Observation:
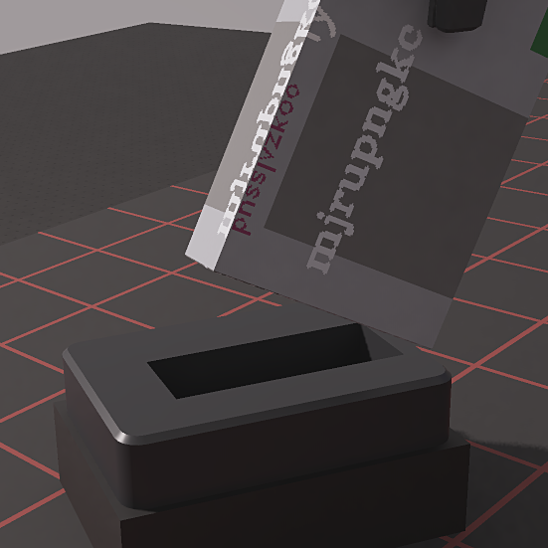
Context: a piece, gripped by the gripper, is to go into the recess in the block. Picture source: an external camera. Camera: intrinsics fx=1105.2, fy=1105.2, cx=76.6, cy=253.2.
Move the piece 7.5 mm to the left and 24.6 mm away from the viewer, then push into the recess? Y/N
No. Swing the piece's top 22 degrees to the left and 19 degrees toward the viewer, pivoting on its leading end. Twist it 2 degrees anticlockwise, as seen from its top. Then make that move, and slide it straight in.

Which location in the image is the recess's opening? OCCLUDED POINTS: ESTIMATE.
[273, 358]

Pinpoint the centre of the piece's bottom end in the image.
[308, 302]

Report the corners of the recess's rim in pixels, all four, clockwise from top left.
[146, 362], [360, 322], [404, 354], [176, 399]

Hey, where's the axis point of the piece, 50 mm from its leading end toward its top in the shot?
[399, 76]

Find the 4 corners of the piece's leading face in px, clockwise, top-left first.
[184, 255], [391, 329], [431, 349], [213, 271]

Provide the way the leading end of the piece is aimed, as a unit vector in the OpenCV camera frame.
[-0.36, 0.93, 0.09]

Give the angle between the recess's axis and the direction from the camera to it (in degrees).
64 degrees

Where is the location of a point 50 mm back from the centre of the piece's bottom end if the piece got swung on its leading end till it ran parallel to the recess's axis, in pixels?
[308, 64]

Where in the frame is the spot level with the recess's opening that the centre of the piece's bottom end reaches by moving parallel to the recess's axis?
[307, 408]
